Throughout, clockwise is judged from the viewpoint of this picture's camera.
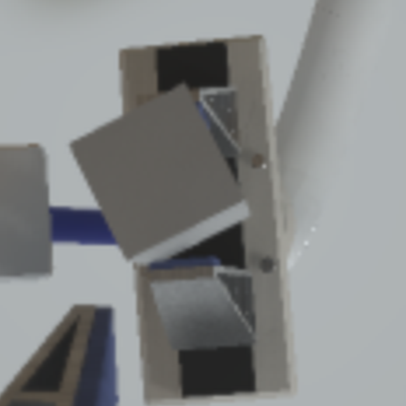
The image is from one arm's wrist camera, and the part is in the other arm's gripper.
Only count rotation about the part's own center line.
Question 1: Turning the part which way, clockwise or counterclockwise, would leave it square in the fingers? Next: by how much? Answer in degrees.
clockwise, 22°
